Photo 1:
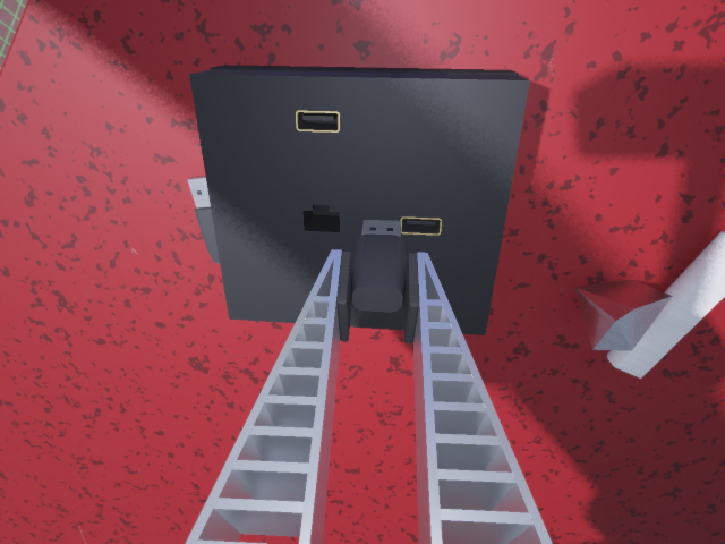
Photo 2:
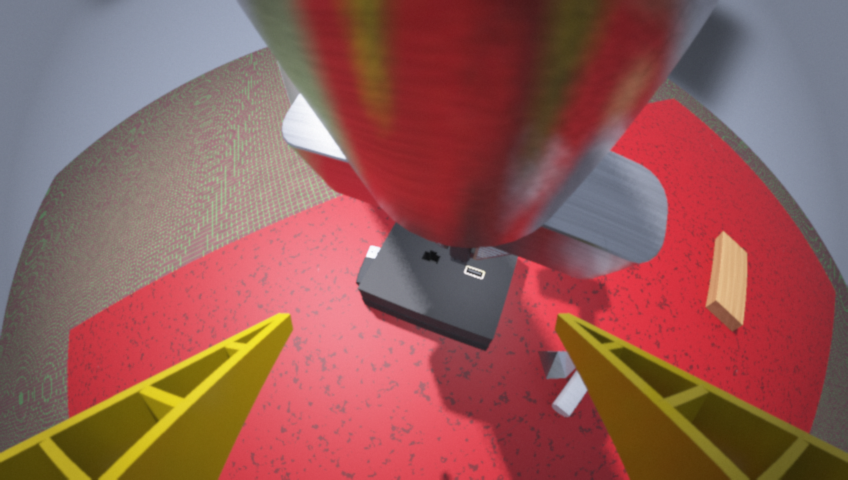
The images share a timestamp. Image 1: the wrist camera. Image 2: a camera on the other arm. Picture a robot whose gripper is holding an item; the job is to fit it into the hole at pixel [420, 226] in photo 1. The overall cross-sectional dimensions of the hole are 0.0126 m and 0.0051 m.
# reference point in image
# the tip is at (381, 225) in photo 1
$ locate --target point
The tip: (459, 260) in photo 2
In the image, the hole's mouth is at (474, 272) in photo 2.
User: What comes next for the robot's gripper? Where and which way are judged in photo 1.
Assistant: Swing the item's rear end 9 degrees nearer to the camera, pivoting on its tip. Move the item 12.7 mm to the right and 1.9 mm further from the camera. Then push it straight in.
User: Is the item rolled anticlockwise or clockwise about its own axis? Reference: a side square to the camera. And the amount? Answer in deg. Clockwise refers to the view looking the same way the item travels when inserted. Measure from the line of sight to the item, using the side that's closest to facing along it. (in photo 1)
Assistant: 2 degrees anticlockwise
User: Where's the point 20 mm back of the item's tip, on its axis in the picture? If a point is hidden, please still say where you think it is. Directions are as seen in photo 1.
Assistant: (379, 262)
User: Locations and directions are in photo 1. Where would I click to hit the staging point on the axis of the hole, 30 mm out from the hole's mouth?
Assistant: (422, 268)
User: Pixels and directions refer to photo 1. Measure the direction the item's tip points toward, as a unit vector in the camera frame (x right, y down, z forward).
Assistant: [0.07, -0.61, 0.79]
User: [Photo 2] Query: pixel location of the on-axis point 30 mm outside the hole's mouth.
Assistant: (480, 249)
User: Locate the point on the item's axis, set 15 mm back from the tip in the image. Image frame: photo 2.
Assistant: (460, 252)
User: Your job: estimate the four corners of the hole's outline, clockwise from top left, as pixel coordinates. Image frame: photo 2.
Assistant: (467, 266), (483, 272), (481, 278), (465, 272)
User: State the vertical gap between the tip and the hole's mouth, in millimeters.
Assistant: 5.7
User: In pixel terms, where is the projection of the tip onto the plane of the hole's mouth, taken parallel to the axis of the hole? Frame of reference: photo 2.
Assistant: (458, 264)
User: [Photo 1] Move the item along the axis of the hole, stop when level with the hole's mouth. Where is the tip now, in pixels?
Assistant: (382, 219)
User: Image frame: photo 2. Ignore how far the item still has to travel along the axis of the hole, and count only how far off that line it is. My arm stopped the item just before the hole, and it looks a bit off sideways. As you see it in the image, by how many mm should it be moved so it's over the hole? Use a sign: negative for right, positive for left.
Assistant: -12.3 mm
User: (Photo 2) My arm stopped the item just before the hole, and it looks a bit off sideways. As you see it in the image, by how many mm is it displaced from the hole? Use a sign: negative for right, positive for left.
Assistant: +12.3 mm
